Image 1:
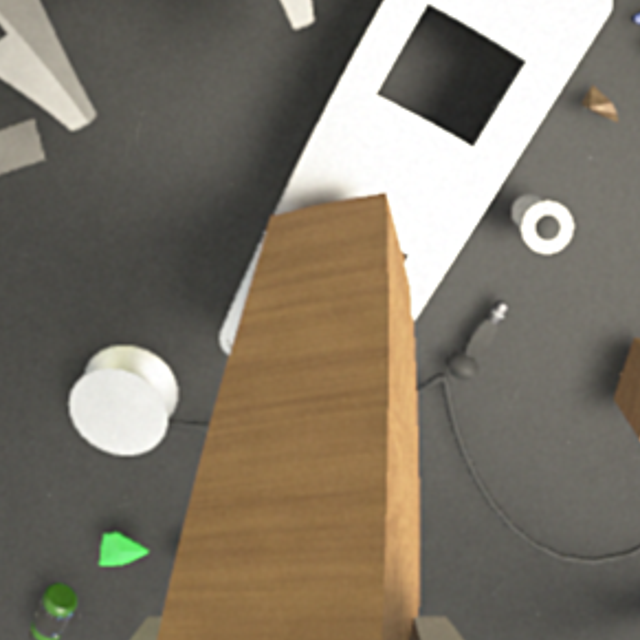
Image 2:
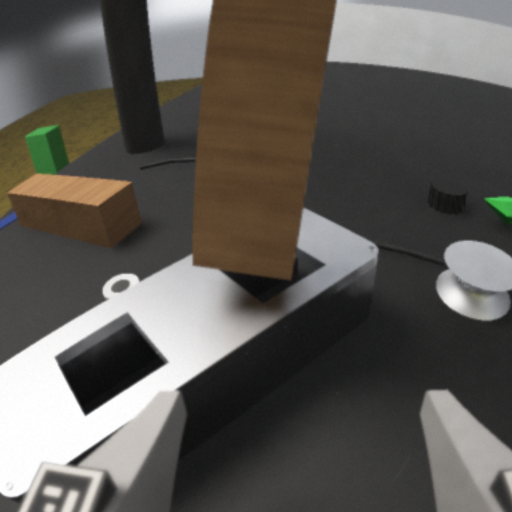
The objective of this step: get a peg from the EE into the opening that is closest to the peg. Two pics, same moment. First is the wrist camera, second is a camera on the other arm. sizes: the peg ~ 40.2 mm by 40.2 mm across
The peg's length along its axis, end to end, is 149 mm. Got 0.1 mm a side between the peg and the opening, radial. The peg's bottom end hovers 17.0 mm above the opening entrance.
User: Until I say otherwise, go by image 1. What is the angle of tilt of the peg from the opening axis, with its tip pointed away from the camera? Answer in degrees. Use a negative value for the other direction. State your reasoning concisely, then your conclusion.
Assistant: Tip at (343, 251)
50 mm back along its center line: (335, 340)
If it were straight, that would be at (348, 305)
The difference has a component of 36.4 px away from the camera
At about 3.19 px/mm, that's 36.4 / 3.19 = 11.4 mm
Its rear end leans asin(11.4 / 50) = 13° that way, so its tip points toward the camera
=> -13
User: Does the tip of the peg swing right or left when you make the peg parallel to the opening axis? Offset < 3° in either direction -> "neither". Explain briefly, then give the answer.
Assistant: Tip at (343, 251)
50 mm back along its center line: (335, 340)
If it were straight, that would be at (348, 305)
The difference has a component of 15.1 px left
At about 3.55 px/mm, that's 15.1 / 3.55 = 4.3 mm
Its rear end leans asin(4.3 / 50) = 5° that way, so its tip points right
=> left
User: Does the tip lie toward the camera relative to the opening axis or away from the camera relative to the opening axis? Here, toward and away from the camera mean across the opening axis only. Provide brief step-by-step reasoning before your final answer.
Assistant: Image 1: tip at (343, 251), opening at (339, 275)
Image 2: tip at (249, 252), opening at (268, 264)
Let g be the gap along the axis, d the offset away from image 1's camera, and s the offset to the right in image 1
s ≈ 2.3 mm
In image 1 it looks -8.4 mm out along the axis: 0.34 g + 0.94 d - 0.01 s = -8.4
In image 2 it looks 5.8 mm out along the axis: 0.8 g + 0.55 d + 0.23 s = 5.8
Solving: g = 16.9 mm, d = -15.0 mm
=> toward
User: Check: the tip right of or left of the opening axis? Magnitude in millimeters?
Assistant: right, 2.3 mm
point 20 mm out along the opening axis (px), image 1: (340, 293)
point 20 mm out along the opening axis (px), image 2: (265, 229)
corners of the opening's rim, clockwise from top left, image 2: (211, 264), (272, 233), (326, 264), (263, 303)
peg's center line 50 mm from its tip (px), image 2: (261, 139)
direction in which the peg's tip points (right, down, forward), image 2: [-0.14, 0.82, 0.55]
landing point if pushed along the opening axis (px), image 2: (252, 282)
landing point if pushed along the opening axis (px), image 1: (342, 238)
